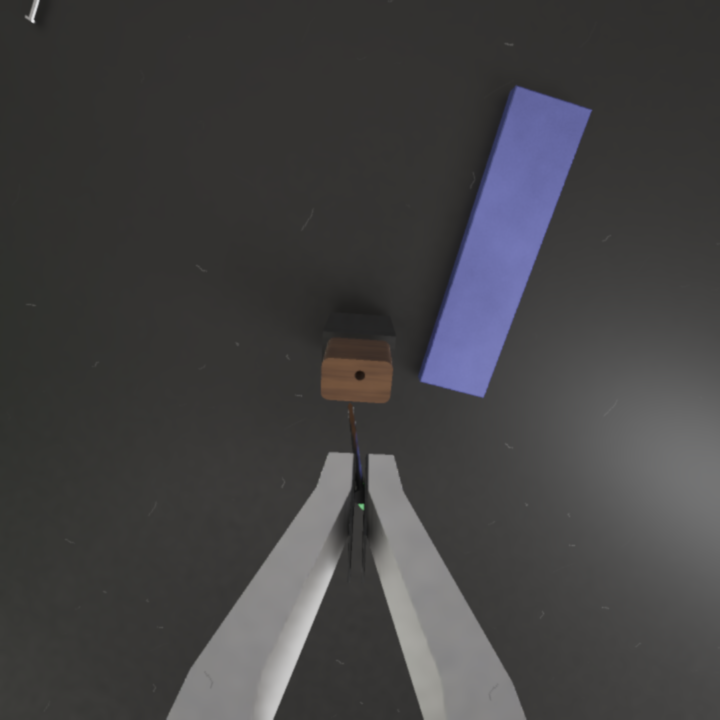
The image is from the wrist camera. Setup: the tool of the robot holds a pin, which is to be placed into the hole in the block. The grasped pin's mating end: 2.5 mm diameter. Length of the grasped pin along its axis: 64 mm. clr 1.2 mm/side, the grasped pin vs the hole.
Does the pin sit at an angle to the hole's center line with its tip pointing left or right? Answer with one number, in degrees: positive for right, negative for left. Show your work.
Tip at [349, 402]
50 mm back along its center line: [358, 469]
If it were straight, that would be at [344, 469]
The difference has a component of 14.0 px right
At about 2.9 px/mm, that's 14.0 / 2.9 = 4.8 mm
Its back end leans asin(4.8 / 50) = 6° that way, so its tip points left
Answer: -6
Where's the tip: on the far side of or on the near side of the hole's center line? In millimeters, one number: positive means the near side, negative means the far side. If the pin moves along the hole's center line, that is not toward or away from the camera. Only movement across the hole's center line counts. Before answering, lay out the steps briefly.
Tip at [349, 402], hole at [359, 375]
Gap along the axis ≈ 7.2 mm
Pushed straight in, it lands at [350, 395]
Its miss has a component of 20.9 px to the far side
Scale that way ≈ 1.94 px/mm
Offset = 20.9 / 1.94 = 10.8 mm
Answer: -10.8
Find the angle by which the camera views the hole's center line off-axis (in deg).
24
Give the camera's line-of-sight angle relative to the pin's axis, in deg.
28
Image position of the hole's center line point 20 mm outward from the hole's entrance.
[359, 394]
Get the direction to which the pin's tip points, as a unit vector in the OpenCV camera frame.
[-0.09, -0.37, 0.93]
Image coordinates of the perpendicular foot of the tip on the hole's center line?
[359, 382]
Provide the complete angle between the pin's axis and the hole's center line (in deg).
6
